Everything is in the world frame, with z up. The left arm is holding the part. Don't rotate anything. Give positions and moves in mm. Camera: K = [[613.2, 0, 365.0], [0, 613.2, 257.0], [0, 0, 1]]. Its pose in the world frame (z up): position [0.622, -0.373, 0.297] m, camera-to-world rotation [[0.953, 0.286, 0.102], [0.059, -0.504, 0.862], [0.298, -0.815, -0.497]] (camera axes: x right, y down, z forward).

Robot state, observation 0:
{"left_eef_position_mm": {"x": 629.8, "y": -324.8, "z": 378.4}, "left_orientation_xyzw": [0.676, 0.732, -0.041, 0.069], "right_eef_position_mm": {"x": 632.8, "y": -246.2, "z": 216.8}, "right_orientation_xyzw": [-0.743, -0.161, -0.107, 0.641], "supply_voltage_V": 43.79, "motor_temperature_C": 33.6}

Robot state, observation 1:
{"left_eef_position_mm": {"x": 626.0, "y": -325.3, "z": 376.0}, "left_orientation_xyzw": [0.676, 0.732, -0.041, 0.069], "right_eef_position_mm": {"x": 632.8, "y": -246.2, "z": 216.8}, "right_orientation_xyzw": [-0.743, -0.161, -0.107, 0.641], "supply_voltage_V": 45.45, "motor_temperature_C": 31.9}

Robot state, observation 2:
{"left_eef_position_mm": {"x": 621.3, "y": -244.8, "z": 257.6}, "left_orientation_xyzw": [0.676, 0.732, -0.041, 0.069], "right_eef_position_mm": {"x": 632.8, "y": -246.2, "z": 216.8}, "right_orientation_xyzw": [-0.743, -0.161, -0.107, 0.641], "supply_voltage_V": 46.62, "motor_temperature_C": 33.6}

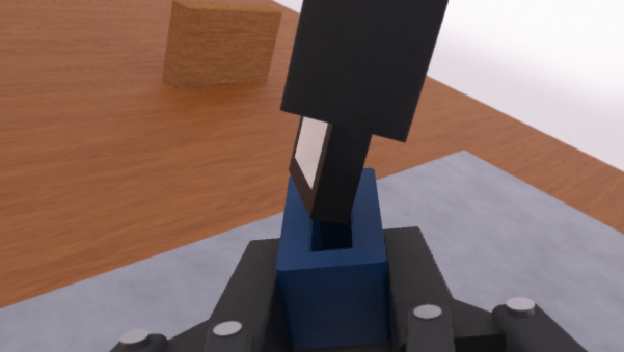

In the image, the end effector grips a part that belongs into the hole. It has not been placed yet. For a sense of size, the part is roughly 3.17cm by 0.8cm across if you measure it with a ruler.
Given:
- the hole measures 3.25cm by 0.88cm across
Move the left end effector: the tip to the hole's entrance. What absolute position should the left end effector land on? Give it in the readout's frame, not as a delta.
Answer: {"x": 626.0, "y": -242.4, "z": 253.9}
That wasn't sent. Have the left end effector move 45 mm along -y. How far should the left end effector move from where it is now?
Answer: {"x": 0.0, "y": -45.0, "z": 0.0}
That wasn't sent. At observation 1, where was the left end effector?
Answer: {"x": 626.0, "y": -325.3, "z": 376.0}
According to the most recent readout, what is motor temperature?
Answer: 33.6 C
